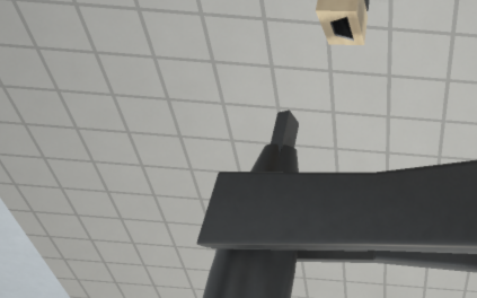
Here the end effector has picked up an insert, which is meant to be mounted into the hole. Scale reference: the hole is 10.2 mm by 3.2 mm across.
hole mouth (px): x=341, y=29
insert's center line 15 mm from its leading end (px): x=268, y=205
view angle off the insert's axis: 75°
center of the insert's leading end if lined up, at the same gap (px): x=330, y=103
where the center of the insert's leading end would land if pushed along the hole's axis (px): x=302, y=46

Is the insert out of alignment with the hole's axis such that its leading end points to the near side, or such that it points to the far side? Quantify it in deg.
0°

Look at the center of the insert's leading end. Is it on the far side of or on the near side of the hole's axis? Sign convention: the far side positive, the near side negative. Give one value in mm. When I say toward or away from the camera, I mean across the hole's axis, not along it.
11

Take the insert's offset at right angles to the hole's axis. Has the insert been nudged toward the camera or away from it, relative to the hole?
Away from it

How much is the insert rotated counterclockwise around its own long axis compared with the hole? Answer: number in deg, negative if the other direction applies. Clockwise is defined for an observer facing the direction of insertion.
-1
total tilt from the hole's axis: 1°
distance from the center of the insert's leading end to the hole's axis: 13 mm
